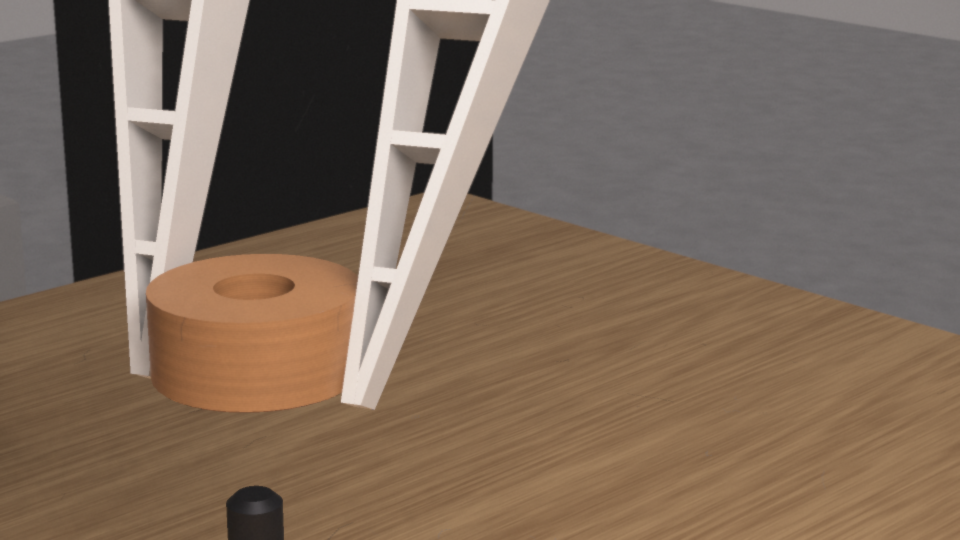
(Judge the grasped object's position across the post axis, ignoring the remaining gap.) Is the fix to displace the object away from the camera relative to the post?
Yes

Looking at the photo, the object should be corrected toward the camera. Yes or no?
No

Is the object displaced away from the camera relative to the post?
No

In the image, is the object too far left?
No

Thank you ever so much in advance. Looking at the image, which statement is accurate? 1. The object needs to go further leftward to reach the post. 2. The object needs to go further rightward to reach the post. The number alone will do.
1

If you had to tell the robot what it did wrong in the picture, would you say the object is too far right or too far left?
I'd say it's too far right.
